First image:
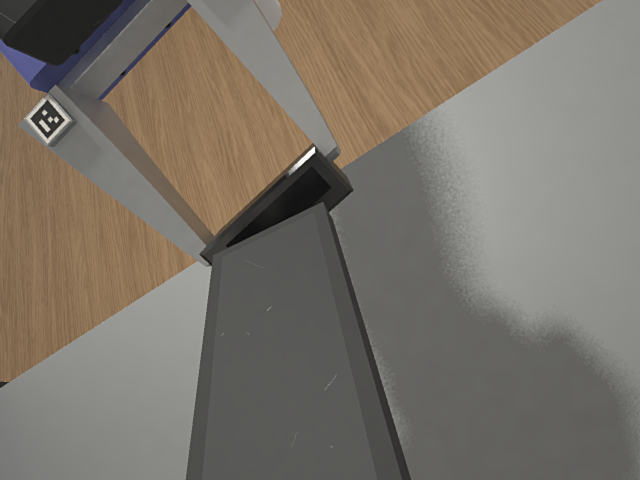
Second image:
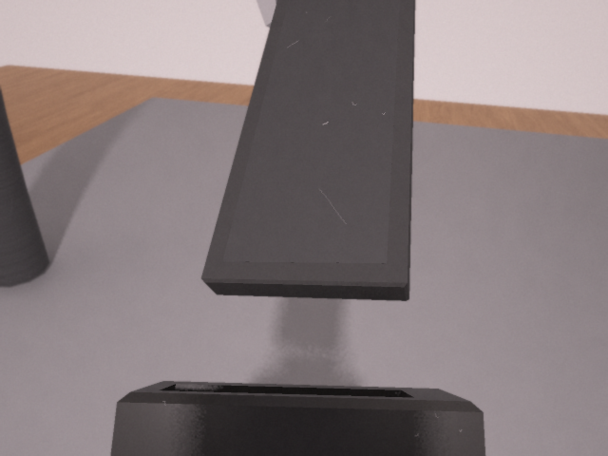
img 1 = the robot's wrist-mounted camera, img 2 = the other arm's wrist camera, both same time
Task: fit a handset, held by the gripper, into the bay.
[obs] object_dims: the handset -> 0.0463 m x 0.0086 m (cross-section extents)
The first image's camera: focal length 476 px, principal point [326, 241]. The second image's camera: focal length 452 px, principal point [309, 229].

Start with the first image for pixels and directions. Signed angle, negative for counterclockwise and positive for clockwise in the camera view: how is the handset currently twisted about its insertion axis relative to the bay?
16°

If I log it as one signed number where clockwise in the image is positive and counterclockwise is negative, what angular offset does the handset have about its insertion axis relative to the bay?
16°

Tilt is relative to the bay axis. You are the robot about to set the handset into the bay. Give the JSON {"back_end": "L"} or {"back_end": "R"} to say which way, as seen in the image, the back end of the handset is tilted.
{"back_end": "R"}

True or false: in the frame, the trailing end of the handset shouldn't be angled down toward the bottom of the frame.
True

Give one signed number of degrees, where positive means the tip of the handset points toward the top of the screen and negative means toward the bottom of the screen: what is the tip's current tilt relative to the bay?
17

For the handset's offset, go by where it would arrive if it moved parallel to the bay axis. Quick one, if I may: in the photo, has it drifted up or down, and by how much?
Down, 3.1 mm
